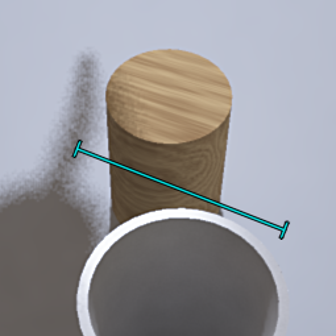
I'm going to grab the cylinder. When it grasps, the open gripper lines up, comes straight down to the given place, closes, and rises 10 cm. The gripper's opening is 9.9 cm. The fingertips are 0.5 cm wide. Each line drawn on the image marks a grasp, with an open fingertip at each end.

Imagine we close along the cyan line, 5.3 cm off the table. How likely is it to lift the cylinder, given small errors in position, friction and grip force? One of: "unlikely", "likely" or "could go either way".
unlikely
